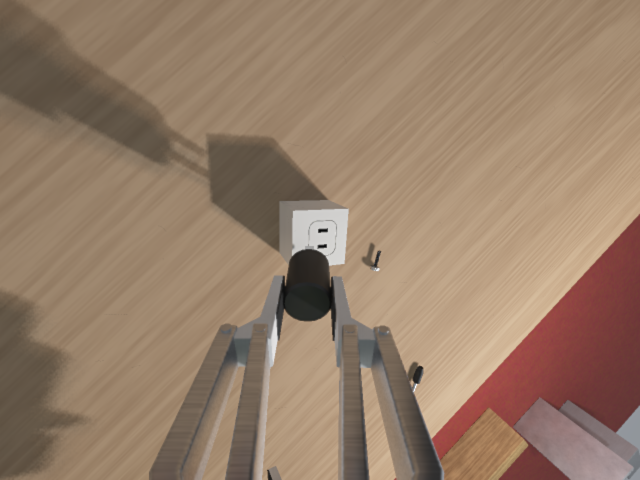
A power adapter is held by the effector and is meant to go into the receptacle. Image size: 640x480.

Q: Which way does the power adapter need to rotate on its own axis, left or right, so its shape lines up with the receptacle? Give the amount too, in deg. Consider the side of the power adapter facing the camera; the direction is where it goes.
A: Right, 3°

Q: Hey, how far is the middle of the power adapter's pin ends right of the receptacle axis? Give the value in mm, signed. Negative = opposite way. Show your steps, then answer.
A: Tip at (309,254), receptacle at (322,238)
Gap along the axis ≈ 8.4 mm
Pushed straight in, it lands at (305,250)
Its miss has a component of 17.0 px left
Scale that way ≈ 1.24 px/mm
Offset = 17.0 / 1.24 = 13.7 mm
Final answer: -13.7

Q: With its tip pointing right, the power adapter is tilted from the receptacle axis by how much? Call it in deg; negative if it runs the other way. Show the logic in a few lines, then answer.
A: Tip at (309,254)
50 mm back along its center line: (307,297)
If it were straight, that would be at (339,284)
The difference has a component of 29.5 px left
At about 1.64 px/mm, that's 29.5 / 1.64 = 18.0 mm
Its rear end leans asin(18.0 / 50) = 21° that way, so its tip points right
Final answer: 21

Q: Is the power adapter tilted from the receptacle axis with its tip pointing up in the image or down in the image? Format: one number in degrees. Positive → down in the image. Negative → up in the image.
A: -8

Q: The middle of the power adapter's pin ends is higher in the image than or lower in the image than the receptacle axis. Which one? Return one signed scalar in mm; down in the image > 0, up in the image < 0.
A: 7.9

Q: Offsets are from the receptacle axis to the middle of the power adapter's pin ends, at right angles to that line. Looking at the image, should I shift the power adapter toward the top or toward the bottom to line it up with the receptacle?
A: Shift it toward the top of the image.
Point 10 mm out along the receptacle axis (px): (327,242)
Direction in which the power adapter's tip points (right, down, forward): [-0.01, -0.46, 0.89]
